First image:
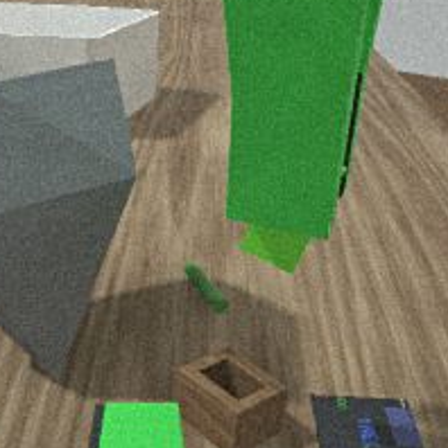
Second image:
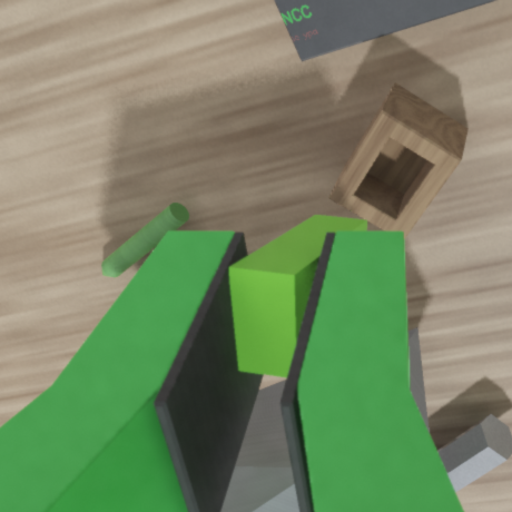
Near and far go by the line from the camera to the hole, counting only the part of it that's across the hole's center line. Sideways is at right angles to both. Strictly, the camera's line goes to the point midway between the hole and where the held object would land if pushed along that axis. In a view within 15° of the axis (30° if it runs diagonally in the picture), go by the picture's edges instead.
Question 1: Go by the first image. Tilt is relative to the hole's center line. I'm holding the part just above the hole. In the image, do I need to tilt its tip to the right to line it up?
Yes

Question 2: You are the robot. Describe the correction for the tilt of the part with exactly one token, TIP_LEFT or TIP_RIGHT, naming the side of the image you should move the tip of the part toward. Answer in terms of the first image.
TIP_RIGHT

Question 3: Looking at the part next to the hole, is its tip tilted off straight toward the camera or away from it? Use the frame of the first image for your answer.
Its tip is tilted off toward the camera.

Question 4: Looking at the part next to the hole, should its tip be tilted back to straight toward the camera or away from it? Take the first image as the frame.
Its tip should be tilted back away from the camera.

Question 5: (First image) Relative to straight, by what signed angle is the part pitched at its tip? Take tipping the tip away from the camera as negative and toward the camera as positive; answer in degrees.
+3.6°

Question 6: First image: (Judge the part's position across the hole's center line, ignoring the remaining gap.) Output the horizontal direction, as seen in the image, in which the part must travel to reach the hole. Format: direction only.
left

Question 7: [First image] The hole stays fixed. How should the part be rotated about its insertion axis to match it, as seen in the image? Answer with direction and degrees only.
clockwise 32.0 degrees

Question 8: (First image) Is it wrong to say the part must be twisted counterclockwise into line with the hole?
Yes

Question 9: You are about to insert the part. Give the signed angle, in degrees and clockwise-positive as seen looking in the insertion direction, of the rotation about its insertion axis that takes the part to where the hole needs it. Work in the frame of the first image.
+32.0°
